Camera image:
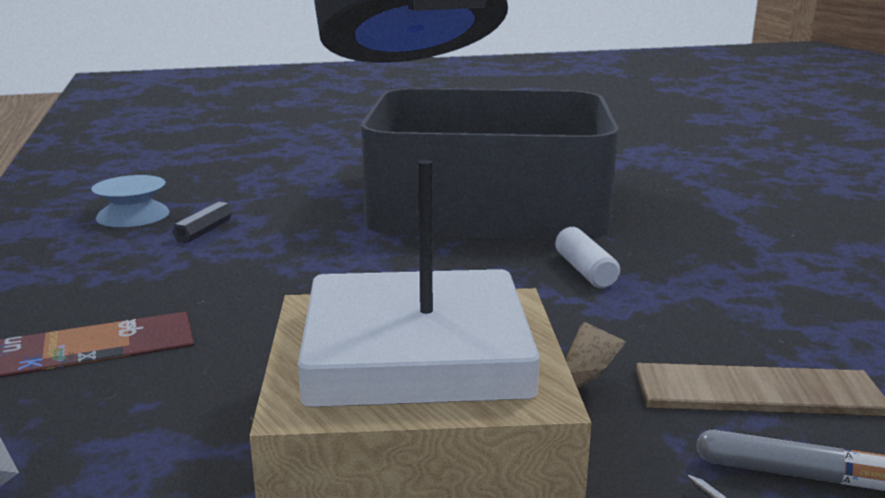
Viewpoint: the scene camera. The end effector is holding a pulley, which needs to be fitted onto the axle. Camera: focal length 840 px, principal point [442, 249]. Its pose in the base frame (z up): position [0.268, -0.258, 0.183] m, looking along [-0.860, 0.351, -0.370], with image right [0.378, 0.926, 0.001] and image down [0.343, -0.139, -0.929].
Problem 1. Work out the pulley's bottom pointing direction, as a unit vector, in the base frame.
[0.49, -0.03, -0.87]
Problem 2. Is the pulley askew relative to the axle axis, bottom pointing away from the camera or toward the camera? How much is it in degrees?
toward, 28 deg
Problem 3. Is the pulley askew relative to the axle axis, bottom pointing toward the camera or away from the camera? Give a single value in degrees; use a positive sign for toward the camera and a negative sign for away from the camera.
28
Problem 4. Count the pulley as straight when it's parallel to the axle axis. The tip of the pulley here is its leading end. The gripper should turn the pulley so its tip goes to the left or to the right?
So the tip goes to the left.
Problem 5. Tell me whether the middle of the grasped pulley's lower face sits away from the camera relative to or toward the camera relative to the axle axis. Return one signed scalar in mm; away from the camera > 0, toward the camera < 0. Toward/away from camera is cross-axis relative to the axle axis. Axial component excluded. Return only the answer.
-2.4
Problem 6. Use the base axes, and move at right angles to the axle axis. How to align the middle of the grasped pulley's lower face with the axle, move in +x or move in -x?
-x
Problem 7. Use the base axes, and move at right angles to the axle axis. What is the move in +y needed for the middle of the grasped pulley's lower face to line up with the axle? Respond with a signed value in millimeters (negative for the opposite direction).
3.6
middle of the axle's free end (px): [425, 161]
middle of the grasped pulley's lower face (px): [414, 28]
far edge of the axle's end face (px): [425, 159]
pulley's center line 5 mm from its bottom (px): [412, 13]
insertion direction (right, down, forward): [0.00, 0.93, 0.37]
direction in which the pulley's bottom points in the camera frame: [0.16, 0.98, -0.11]
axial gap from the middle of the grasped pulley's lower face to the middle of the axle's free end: 42.4 mm
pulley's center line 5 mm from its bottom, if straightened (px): [414, 11]
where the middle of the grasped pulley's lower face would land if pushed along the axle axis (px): [416, 164]
